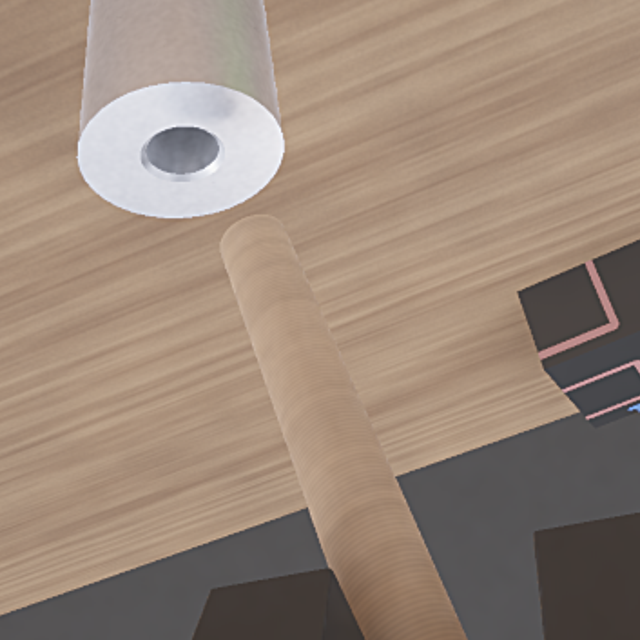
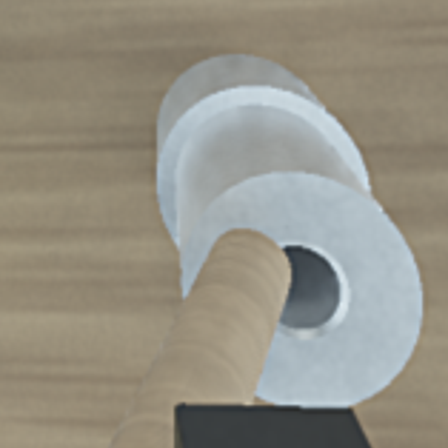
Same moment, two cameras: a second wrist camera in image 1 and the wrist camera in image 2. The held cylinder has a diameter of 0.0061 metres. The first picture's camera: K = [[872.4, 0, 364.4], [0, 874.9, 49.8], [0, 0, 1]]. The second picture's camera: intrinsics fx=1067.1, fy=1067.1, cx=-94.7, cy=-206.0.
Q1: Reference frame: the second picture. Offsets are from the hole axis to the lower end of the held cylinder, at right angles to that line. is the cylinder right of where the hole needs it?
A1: no
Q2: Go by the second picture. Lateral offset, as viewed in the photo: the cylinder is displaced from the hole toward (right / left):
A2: Left
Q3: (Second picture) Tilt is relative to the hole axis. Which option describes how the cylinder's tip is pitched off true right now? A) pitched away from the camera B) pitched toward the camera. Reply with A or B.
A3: B
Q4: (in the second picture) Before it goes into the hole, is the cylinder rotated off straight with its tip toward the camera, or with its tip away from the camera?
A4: It's rotated with its tip toward the camera.
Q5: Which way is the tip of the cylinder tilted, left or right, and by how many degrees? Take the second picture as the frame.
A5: Right, 15 degrees
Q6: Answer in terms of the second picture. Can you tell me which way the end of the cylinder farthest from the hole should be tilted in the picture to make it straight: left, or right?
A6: Right
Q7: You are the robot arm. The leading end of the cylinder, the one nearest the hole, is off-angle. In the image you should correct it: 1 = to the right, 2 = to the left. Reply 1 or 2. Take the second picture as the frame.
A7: 2
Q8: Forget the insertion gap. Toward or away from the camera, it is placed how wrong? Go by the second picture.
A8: Too much toward the camera
